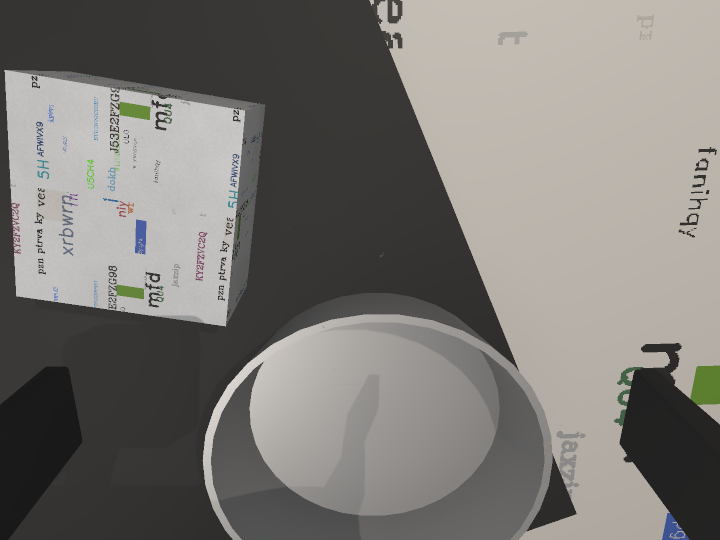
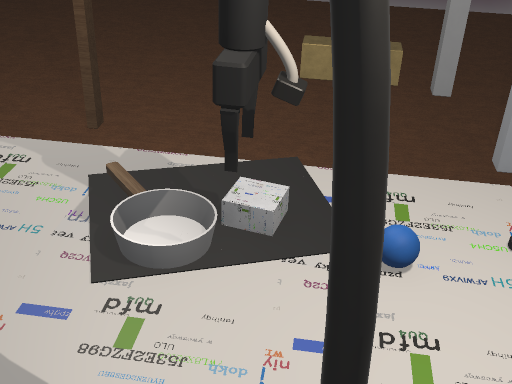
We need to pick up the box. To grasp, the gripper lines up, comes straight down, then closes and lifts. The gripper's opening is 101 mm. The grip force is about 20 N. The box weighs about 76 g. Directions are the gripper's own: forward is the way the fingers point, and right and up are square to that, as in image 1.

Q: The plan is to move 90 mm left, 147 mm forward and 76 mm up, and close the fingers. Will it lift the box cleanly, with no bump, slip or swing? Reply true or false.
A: false
